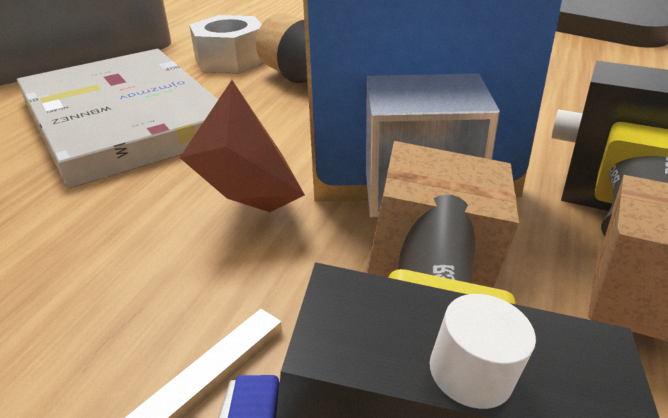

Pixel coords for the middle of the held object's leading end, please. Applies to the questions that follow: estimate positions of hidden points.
(438, 196)
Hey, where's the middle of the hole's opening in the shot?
(430, 167)
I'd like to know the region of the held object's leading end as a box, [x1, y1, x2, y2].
[378, 141, 506, 246]
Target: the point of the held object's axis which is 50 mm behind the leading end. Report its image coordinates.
(431, 333)
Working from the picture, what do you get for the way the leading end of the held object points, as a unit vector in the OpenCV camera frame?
[0.17, -0.57, 0.80]
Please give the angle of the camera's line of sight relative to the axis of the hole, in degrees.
32.4°
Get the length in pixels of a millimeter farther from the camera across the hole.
2.9
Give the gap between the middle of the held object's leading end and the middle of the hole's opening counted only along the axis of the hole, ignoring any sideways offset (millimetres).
15 mm
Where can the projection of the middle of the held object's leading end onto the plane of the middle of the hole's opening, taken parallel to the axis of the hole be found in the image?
(431, 168)
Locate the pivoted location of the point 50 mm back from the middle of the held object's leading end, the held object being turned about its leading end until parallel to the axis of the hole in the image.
(476, 335)
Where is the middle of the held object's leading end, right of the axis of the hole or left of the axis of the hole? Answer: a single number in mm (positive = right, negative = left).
0
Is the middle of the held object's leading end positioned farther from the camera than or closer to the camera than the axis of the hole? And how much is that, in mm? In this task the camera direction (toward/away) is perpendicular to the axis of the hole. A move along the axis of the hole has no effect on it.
0 mm
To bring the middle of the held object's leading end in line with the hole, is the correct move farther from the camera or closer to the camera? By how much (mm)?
0 mm
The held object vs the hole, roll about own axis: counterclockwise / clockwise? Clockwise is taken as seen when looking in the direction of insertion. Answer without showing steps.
clockwise
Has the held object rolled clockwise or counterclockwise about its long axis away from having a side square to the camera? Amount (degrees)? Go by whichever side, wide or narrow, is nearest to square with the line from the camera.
clockwise, 10.4°
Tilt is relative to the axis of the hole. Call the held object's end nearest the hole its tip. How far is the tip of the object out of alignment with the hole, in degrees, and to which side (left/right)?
9.9 degrees, right
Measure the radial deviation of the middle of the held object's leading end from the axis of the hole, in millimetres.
0 mm
